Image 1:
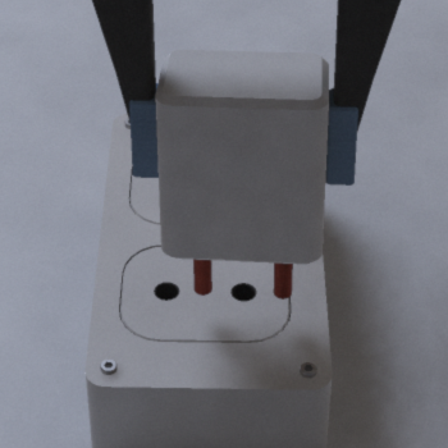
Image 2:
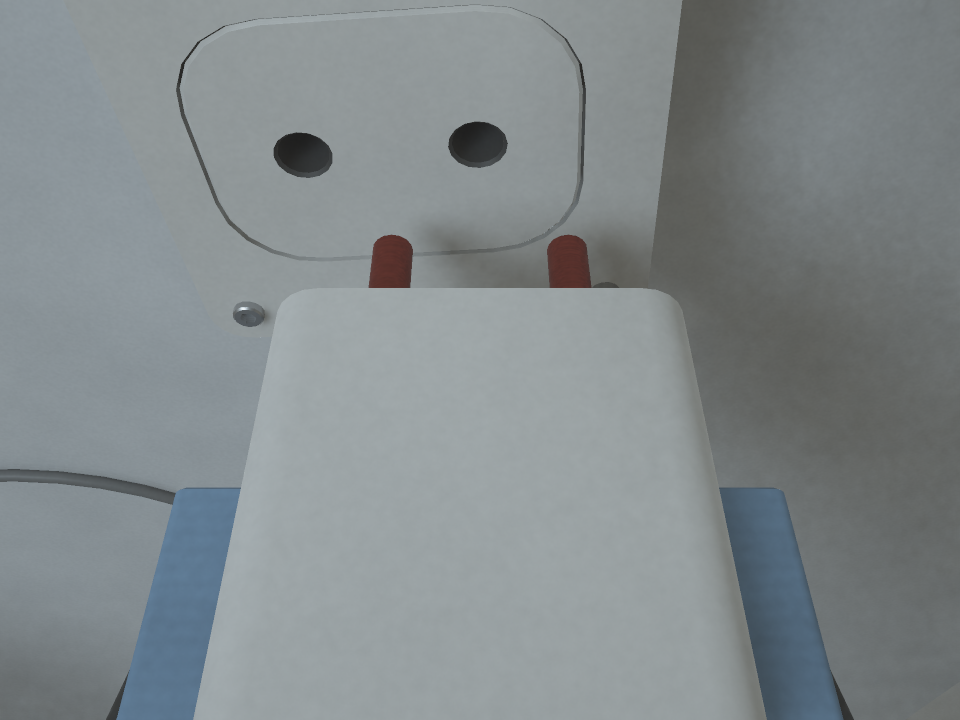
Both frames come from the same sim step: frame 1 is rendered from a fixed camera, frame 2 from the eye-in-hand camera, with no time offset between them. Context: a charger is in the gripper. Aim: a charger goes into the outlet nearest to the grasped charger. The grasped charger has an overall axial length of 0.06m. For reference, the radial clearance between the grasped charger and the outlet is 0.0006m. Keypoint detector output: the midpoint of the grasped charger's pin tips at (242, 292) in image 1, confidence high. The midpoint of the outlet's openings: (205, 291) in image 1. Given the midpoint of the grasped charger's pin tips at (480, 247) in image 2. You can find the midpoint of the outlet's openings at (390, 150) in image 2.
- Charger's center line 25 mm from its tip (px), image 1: (243, 207)
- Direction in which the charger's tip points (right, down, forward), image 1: [0.03, 0.85, 0.53]
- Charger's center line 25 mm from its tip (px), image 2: (480, 426)
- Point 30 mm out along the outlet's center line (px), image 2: (376, 375)
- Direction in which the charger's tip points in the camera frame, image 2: [0.00, -0.74, 0.68]
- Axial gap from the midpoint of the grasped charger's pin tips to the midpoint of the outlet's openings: 8 mm
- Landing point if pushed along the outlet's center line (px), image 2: (478, 198)
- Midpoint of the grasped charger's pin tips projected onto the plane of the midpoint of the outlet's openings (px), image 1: (242, 315)
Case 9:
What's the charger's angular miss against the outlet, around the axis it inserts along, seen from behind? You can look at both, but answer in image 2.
4 degrees clockwise
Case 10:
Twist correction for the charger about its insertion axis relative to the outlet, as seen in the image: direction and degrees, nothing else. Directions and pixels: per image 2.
counterclockwise 4°
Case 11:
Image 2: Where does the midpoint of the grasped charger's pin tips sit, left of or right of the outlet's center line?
Right
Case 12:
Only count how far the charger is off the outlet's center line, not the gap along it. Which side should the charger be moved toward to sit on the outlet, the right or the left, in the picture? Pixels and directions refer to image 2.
left
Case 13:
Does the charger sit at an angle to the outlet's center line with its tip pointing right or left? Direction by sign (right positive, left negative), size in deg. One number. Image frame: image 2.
1
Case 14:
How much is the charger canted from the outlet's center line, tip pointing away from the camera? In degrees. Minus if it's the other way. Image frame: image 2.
6
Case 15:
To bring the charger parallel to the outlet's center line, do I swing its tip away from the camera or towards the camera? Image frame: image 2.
Towards
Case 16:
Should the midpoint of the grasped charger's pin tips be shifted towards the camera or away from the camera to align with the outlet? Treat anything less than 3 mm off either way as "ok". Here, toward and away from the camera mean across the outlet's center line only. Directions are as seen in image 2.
Towards
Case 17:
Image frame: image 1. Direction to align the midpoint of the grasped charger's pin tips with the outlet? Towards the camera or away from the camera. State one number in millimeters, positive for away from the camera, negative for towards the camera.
8
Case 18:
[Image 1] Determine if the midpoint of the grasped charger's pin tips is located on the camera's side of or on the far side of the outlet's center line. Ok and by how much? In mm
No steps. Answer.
8 mm to the camera's side
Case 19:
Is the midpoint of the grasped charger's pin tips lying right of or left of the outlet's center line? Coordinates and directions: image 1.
Right
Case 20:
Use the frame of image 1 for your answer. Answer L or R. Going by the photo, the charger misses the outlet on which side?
R
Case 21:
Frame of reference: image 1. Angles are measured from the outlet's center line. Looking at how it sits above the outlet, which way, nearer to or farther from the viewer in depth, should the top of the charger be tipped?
Toward the viewer
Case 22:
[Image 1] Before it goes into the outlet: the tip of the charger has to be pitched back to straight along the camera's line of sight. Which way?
Away from the lens
